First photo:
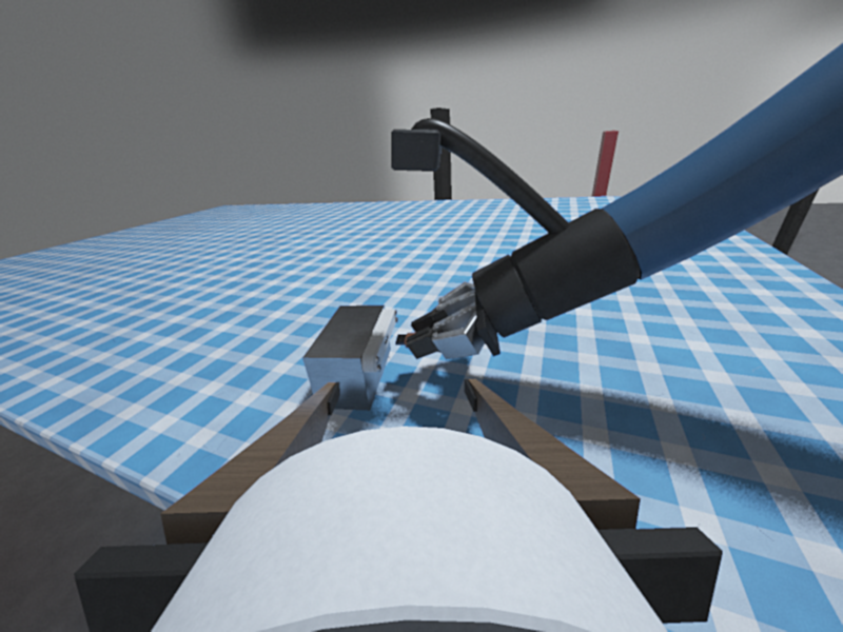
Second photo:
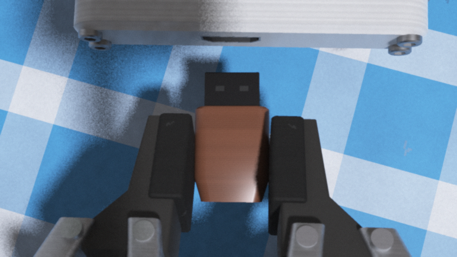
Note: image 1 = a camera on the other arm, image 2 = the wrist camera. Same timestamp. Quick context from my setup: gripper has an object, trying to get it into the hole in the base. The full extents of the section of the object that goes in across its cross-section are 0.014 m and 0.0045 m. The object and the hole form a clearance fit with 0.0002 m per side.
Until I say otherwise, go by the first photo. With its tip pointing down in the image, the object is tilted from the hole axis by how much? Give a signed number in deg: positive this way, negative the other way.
1.0
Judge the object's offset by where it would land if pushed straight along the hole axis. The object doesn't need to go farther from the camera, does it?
No, it doesn't.
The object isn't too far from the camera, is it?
Yes, it is.
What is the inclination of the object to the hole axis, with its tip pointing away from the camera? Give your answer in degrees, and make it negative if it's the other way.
-0.9
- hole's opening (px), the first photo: (386, 339)
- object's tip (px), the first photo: (396, 340)
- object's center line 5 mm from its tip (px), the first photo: (401, 340)
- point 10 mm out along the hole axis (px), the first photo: (397, 340)
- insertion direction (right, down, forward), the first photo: [-0.99, 0.01, 0.17]
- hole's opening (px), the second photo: (230, 39)
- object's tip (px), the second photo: (232, 73)
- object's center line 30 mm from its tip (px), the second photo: (231, 190)
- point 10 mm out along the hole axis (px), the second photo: (229, 77)
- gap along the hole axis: 9.0 mm
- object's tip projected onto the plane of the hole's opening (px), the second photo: (233, 40)
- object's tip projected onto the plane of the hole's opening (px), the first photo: (386, 340)
